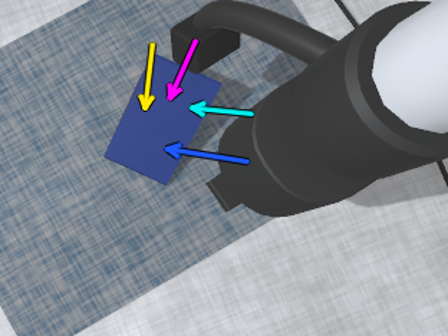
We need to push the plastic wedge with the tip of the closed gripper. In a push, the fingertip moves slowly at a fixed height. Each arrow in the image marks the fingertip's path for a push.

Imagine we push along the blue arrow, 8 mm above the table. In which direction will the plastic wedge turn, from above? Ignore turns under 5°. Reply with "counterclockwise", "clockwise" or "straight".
clockwise
